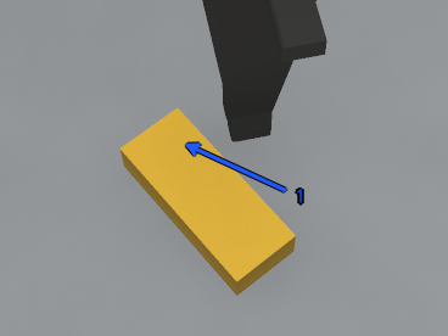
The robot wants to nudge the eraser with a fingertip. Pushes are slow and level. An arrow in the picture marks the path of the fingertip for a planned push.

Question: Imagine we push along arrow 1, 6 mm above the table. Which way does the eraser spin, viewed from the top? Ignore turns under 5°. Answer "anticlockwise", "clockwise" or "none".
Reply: anticlockwise

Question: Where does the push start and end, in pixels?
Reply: From [284, 190] to [187, 145]
